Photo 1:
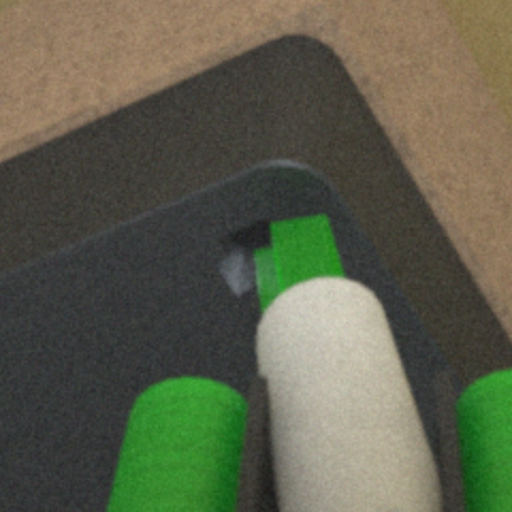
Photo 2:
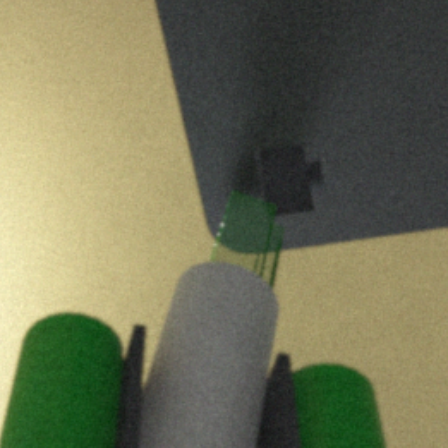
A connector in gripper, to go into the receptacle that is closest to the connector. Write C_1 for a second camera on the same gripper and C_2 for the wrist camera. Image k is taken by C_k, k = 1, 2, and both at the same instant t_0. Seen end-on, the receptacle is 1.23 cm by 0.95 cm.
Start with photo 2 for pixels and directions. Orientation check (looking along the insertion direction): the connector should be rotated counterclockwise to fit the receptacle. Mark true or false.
True
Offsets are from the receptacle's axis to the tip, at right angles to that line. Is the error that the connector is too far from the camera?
Yes
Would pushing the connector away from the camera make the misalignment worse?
Yes
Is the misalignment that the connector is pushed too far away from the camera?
Yes
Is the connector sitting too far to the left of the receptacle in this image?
Yes
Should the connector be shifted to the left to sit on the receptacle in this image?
No
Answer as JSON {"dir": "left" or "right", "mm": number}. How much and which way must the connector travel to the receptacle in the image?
{"dir": "right", "mm": 6.5}
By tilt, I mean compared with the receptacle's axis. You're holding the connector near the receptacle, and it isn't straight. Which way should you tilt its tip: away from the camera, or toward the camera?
away
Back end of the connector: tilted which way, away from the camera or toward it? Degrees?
Away from the camera, 2°
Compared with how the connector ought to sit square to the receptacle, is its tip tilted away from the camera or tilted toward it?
Toward it
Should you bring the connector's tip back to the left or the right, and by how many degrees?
The left, 13°
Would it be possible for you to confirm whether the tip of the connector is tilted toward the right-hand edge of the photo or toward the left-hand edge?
It is tilted toward the right-hand edge.
